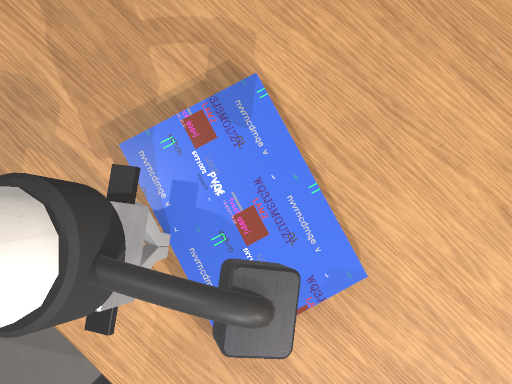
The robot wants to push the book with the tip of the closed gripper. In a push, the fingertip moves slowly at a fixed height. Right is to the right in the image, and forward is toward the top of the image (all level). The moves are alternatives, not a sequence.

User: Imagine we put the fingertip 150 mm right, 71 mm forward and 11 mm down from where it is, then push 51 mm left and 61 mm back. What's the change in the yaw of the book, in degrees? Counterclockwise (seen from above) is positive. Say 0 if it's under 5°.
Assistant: -25

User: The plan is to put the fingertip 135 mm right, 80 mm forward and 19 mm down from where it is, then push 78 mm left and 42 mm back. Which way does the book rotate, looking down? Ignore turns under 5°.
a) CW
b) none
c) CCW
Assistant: c

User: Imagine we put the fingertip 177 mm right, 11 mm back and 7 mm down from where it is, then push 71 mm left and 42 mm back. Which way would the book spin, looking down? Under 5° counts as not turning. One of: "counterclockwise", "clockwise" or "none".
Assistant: clockwise

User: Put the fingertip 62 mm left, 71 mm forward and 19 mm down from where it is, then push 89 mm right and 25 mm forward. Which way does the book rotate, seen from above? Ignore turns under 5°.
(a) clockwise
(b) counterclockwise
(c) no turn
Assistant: a

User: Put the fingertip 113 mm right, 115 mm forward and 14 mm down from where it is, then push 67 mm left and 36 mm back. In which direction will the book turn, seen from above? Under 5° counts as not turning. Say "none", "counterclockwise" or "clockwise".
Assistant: counterclockwise

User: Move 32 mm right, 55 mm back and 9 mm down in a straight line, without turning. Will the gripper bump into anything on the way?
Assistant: Yes.

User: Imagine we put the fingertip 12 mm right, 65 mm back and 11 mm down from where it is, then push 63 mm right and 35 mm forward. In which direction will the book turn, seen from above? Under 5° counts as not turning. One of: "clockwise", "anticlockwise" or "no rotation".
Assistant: anticlockwise

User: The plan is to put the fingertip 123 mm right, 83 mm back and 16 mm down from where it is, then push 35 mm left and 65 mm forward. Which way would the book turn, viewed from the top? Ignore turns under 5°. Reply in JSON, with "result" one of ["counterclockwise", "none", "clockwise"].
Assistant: {"result": "none"}
